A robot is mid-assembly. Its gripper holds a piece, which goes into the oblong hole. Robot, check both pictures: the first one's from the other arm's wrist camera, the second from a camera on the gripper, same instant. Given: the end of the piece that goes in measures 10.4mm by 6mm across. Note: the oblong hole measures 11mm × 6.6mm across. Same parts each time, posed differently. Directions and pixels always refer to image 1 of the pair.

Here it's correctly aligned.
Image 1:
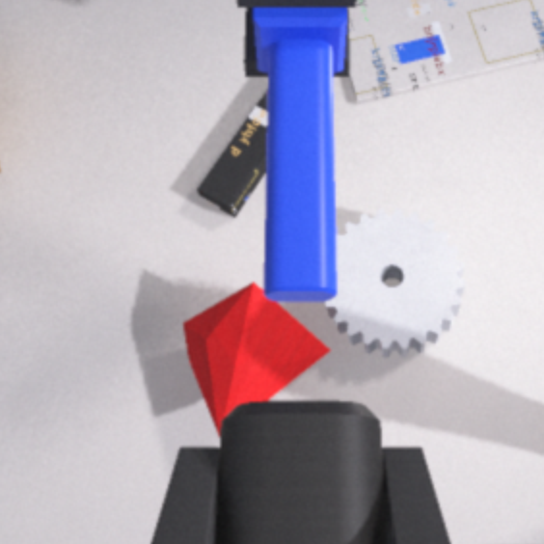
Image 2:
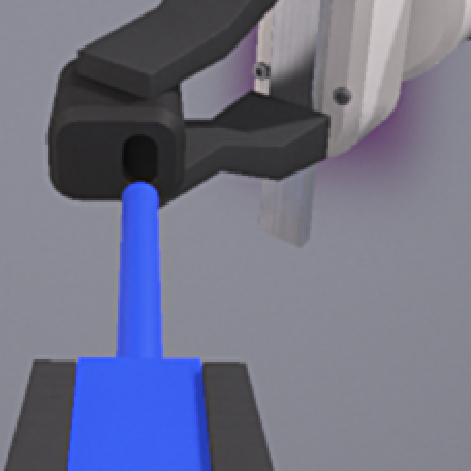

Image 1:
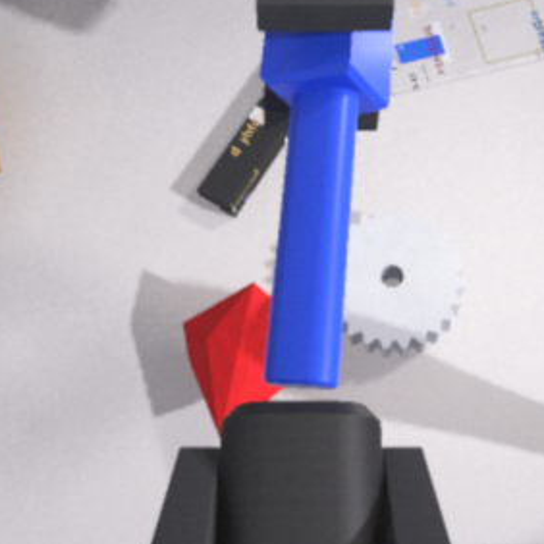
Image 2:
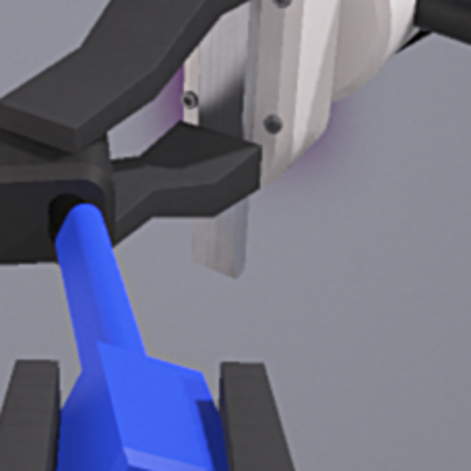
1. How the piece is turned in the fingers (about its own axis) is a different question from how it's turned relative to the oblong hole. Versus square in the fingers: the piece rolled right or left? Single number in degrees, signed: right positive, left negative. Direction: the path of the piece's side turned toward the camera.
-26

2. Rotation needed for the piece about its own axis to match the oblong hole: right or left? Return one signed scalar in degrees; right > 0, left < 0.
27

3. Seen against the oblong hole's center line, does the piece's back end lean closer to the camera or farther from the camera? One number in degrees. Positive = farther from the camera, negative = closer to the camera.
-6

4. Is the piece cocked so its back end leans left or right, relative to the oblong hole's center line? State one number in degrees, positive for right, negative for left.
5

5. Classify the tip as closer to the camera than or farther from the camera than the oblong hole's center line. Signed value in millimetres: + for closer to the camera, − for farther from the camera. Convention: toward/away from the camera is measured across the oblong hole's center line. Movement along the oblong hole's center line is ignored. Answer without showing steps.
1.8
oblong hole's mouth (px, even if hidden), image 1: (300, 409)
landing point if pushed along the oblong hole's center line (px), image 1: (300, 407)

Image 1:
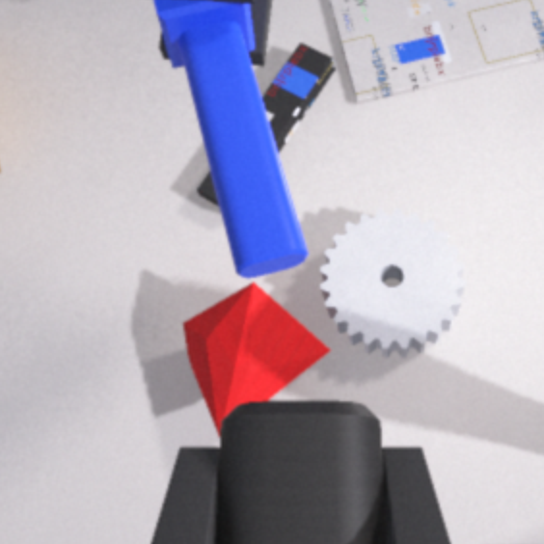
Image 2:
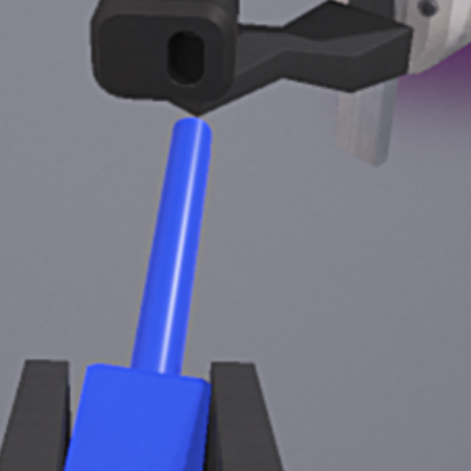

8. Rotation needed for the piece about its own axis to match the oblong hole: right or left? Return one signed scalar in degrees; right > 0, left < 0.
1

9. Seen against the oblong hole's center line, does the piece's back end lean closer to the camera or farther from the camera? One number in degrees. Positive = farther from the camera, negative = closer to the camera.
3

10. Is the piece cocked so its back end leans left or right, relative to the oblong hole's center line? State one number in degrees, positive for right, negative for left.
-15

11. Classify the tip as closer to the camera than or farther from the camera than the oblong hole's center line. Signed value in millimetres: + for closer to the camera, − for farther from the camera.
2.7
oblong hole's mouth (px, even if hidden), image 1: (300, 409)
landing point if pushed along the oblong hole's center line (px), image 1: (270, 406)

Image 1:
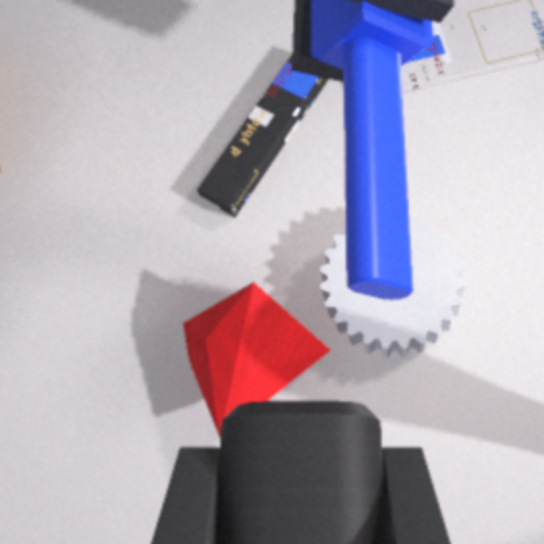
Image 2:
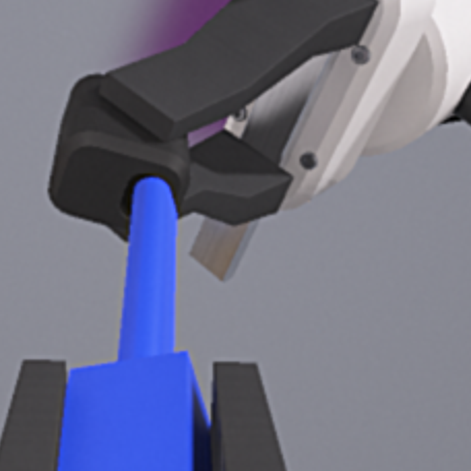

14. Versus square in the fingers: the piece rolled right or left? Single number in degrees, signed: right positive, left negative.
15

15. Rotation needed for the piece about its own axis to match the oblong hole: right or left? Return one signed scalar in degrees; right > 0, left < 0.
-33

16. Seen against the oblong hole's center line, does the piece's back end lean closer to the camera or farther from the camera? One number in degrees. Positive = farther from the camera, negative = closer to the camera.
2

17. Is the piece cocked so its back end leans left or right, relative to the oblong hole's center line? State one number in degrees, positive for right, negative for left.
1

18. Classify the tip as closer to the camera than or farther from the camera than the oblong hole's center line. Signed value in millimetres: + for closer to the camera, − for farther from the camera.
-1.2
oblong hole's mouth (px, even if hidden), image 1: (300, 409)
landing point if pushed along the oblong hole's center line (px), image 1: (385, 410)

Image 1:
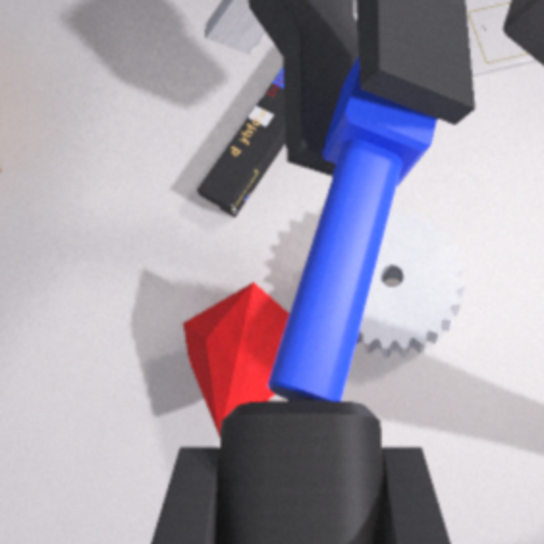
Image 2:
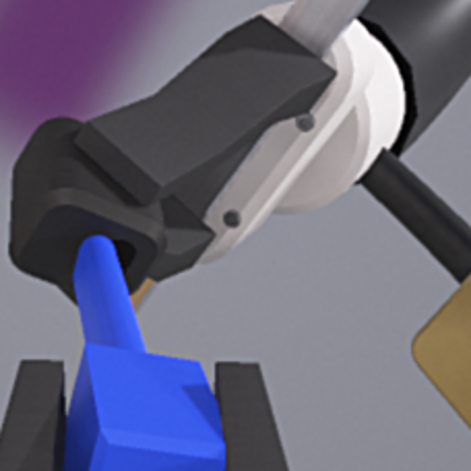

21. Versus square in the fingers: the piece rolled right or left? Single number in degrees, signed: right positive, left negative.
-14

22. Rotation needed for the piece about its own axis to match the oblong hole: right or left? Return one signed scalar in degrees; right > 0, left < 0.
-14

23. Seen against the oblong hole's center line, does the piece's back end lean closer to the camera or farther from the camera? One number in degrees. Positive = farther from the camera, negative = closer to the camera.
6

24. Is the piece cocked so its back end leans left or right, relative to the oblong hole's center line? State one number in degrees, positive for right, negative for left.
16

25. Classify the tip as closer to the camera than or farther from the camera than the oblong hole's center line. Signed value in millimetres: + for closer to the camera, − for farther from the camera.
-3.9
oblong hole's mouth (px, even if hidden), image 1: (300, 409)
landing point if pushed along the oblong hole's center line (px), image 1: (302, 414)

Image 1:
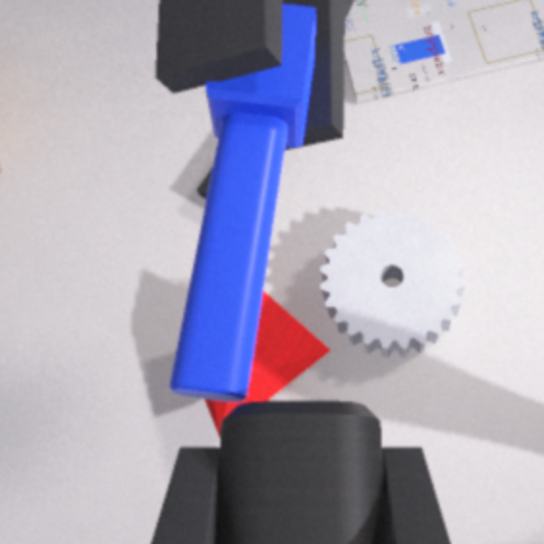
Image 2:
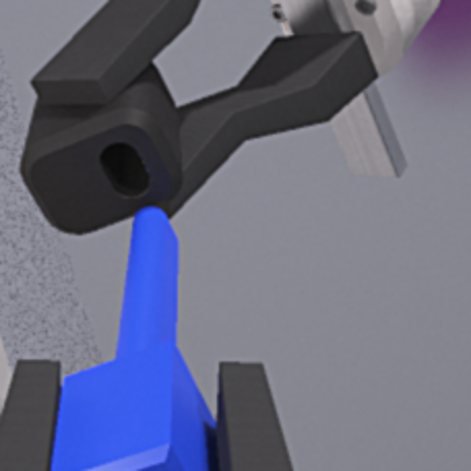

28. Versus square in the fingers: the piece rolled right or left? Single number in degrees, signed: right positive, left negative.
25

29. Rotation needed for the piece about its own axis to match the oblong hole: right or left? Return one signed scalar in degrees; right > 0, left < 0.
0

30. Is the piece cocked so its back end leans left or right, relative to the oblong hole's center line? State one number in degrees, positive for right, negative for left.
7
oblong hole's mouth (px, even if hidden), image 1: (300, 409)
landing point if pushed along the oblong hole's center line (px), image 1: (206, 409)
